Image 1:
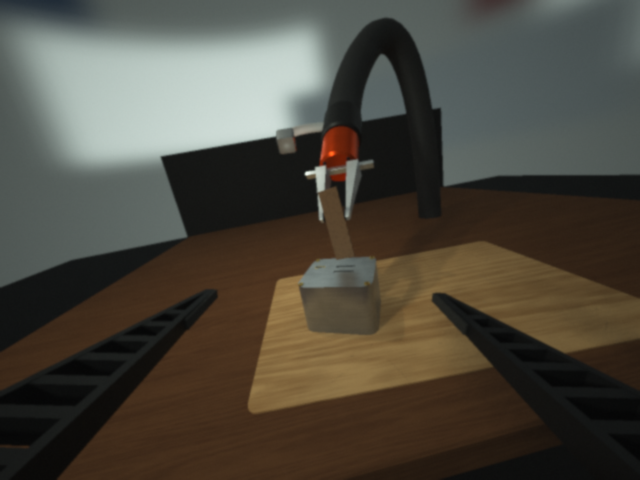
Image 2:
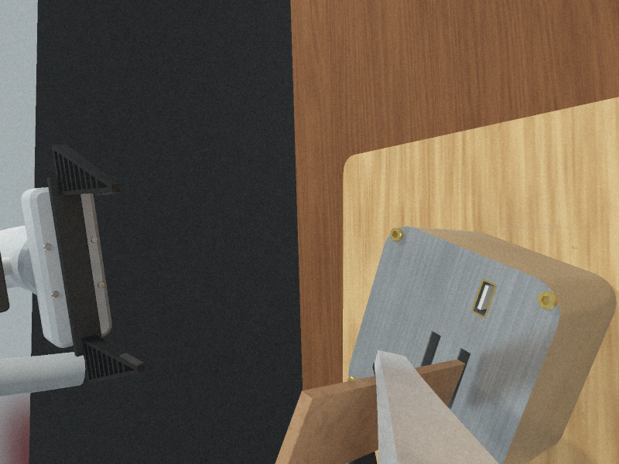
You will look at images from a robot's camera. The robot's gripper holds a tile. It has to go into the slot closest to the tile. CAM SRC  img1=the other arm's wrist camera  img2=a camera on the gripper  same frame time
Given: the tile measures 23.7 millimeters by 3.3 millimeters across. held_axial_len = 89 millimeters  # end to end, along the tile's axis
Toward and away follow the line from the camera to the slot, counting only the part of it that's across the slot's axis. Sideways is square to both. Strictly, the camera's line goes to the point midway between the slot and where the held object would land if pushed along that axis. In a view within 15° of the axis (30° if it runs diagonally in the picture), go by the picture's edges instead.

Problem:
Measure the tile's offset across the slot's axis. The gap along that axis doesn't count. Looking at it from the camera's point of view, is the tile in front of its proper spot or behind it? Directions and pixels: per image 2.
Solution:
front
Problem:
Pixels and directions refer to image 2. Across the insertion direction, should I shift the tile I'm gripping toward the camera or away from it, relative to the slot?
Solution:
I should shift it away from the camera.
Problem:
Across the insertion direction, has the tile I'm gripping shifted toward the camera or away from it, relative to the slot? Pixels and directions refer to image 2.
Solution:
It has shifted toward the camera.
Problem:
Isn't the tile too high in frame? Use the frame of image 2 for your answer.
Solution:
No
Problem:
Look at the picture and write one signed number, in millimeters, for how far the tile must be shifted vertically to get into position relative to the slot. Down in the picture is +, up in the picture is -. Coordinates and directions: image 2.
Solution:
-3.1 mm
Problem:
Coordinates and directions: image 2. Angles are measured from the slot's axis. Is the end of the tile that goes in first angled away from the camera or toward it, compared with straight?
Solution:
away
